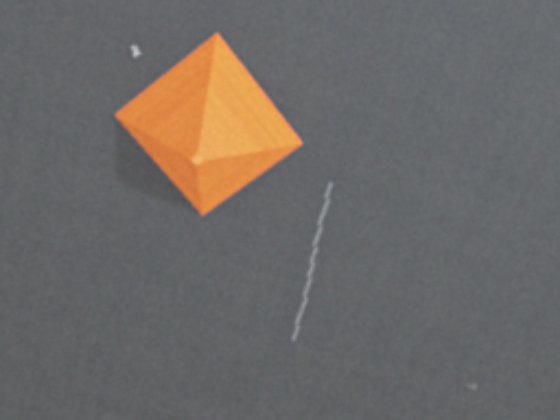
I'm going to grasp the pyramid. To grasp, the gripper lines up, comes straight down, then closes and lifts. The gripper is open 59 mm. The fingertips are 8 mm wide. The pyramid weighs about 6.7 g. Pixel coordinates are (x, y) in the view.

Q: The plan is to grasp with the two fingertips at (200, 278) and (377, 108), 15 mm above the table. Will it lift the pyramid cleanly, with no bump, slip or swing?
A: No
